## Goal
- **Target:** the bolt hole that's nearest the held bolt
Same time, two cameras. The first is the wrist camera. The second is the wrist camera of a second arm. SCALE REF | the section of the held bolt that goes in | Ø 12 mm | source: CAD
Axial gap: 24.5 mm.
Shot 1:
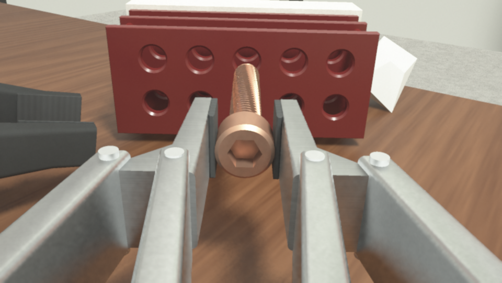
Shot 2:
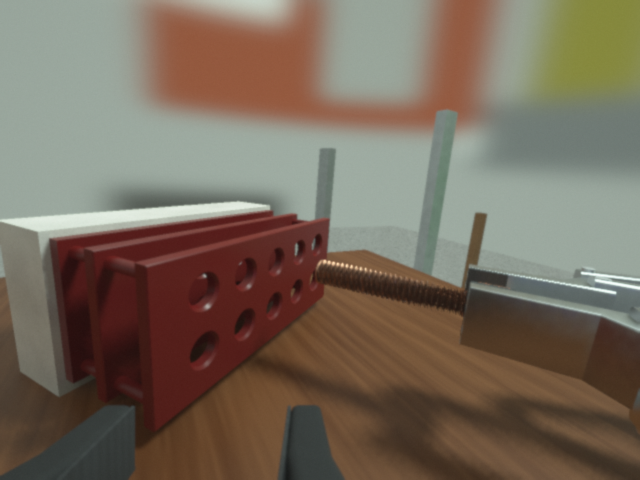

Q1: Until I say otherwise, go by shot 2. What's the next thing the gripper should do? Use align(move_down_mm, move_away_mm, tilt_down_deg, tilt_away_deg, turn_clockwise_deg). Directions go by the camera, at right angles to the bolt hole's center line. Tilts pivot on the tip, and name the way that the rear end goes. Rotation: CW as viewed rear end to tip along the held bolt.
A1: align(0.0, 0.0, 0, 0, 0)
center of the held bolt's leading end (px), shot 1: (246, 75)
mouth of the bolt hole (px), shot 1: (246, 61)
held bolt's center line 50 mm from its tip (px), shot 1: (245, 116)
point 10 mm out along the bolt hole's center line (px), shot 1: (246, 66)
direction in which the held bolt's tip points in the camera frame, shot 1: [0.00, -0.44, 0.90]
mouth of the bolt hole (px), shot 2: (276, 261)
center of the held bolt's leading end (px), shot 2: (319, 271)
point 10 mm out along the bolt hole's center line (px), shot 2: (293, 265)
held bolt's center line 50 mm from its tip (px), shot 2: (427, 294)
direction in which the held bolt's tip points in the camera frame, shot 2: [-0.90, -0.16, 0.40]
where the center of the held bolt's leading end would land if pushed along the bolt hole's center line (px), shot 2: (276, 261)
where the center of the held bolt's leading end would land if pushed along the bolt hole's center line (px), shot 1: (246, 61)
